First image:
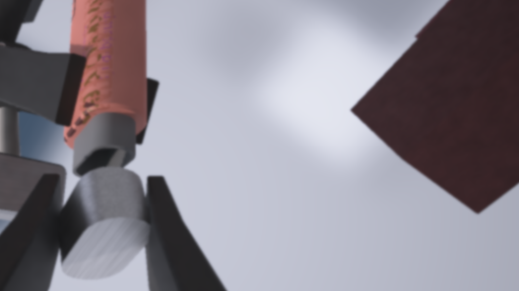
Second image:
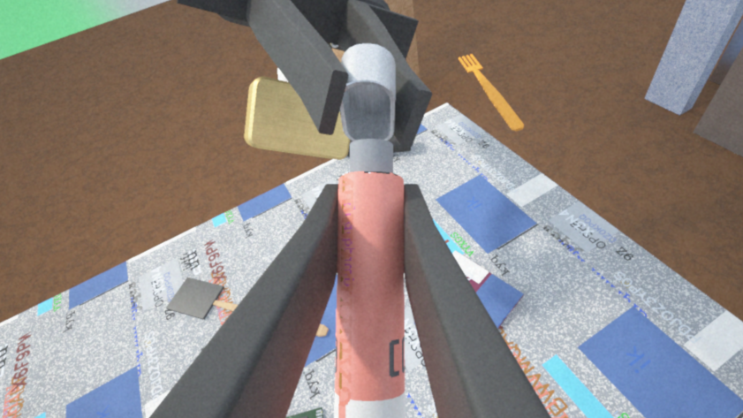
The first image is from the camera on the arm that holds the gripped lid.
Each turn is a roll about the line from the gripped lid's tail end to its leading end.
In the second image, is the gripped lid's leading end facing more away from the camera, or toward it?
Toward
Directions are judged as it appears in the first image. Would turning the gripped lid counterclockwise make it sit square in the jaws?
Yes
